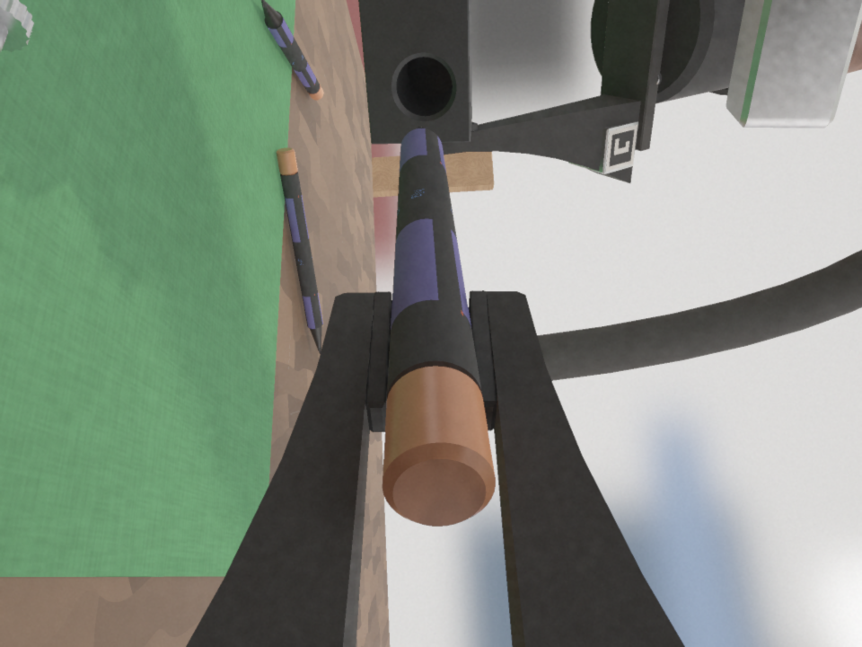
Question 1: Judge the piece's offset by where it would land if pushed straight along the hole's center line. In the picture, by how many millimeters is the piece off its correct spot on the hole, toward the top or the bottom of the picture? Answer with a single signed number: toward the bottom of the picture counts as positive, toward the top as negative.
+9.2 mm
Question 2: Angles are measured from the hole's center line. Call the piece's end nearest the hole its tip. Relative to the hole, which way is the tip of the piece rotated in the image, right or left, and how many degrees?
Left, 5.8 degrees
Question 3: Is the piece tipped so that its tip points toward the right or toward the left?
Its tip points toward the left.
